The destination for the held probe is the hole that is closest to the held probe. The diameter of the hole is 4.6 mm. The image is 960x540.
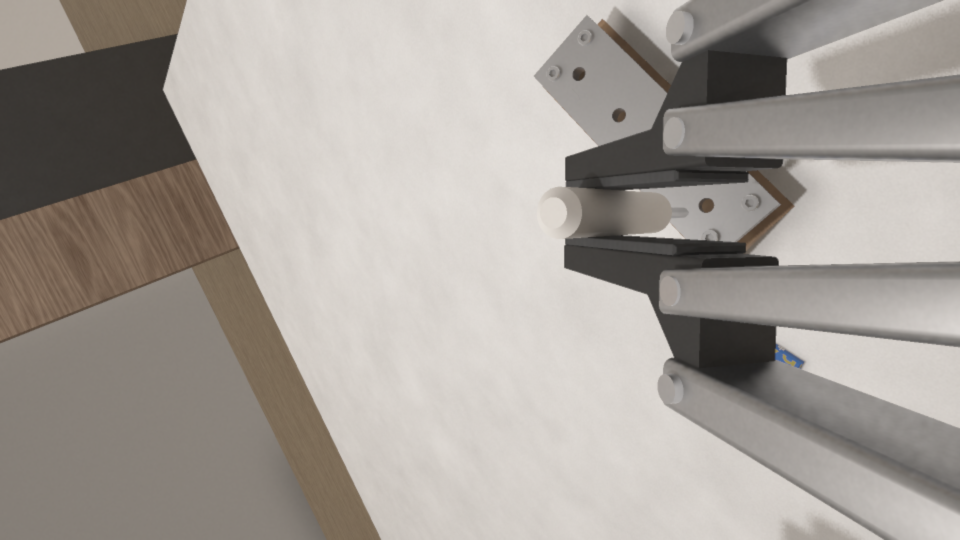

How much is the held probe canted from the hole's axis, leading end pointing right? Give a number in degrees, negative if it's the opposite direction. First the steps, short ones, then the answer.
Leading end at (688, 212)
50 mm back along its center line: (602, 212)
If it were straight, that would be at (639, 203)
The difference has a component of 38.0 px left
At about 4.78 px/mm, that's 38.0 / 4.78 = 7.9 mm
Its tail end leans asin(7.9 / 50) = 9° that way, so its leading end points right
Final answer: 9
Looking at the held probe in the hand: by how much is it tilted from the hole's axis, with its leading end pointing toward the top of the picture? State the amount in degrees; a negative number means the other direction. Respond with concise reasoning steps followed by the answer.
Leading end at (688, 212)
50 mm back along its center line: (602, 212)
If it were straight, that would be at (639, 203)
The difference has a component of 8.4 px toward the bottom of the picture
At about 4.88 px/mm, that's 8.4 / 4.88 = 1.7 mm
Its tail end leans asin(1.7 / 50) = 2° that way, so its leading end points toward the top of the picture
Final answer: 2
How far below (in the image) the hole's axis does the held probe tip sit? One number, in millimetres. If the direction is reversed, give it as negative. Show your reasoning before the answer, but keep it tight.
Leading end at (688, 212), hole at (706, 205)
Gap along the axis ≈ 25.2 mm
Pushed straight in, it lands at (704, 215)
Its miss has a component of 10.5 px toward the bottom of the picture
Scale that way ≈ 3.29 px/mm
Offset = 10.5 / 3.29 = 3.2 mm
Final answer: 3.2
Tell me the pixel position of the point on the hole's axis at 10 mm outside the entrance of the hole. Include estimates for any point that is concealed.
(700, 203)
